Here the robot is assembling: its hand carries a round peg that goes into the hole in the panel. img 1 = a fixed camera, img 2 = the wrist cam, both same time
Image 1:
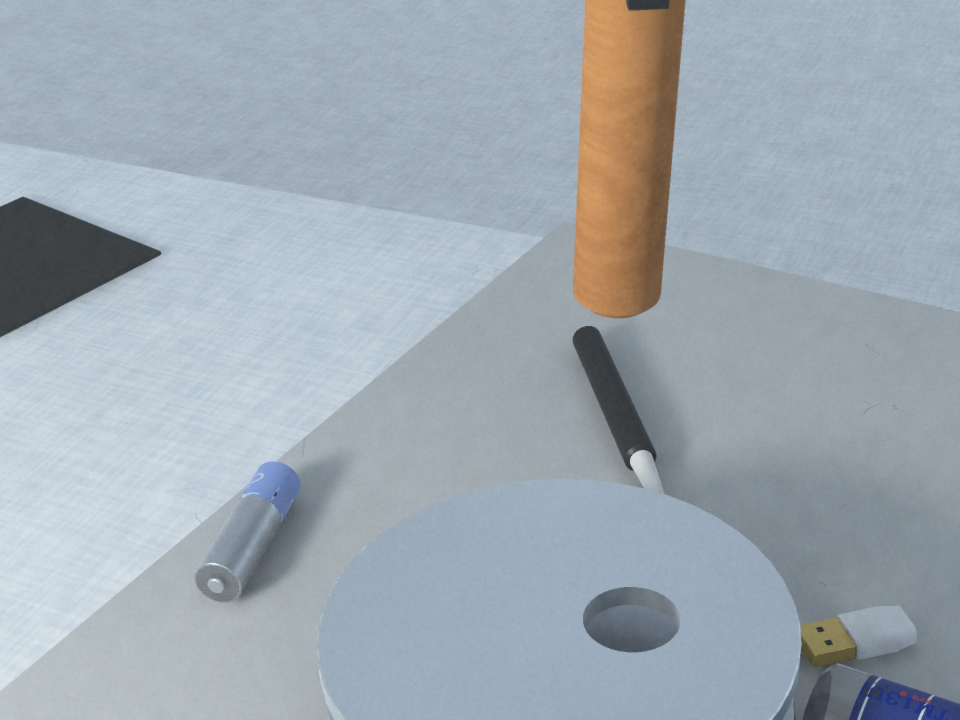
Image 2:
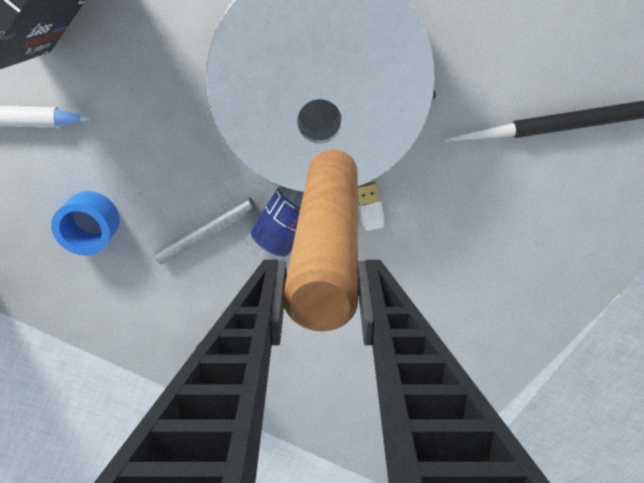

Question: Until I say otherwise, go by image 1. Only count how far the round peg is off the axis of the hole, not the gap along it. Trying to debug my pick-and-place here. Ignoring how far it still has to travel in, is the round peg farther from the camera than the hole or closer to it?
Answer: Farther
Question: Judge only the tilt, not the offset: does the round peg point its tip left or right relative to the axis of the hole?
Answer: left
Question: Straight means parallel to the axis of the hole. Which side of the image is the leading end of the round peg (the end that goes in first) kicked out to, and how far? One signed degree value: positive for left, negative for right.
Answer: 3°
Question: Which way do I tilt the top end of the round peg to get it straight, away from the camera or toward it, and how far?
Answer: Away from the camera, 4 degrees
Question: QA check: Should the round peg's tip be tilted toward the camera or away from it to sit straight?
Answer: The tip should be tilted 4° toward the camera.
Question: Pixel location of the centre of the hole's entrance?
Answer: [631, 618]
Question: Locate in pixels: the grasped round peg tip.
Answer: [616, 298]
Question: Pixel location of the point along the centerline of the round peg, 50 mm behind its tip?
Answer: [630, 78]
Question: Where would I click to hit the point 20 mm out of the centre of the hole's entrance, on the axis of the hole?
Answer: [631, 552]
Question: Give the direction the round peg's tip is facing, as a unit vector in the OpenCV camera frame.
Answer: [0.00, 0.81, 0.59]
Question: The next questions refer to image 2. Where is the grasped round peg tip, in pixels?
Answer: [333, 170]
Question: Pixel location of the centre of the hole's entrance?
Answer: [319, 121]
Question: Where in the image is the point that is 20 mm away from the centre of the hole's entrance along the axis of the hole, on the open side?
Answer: [320, 132]
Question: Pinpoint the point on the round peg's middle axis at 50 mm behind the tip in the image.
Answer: [326, 234]
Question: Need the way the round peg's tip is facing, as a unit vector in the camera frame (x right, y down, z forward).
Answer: [0.05, -0.48, 0.87]
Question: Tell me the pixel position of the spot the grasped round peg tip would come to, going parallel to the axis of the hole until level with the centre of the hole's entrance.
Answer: [325, 116]
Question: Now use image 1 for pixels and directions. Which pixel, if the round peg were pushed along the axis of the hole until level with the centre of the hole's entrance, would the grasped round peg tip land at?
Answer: [617, 610]
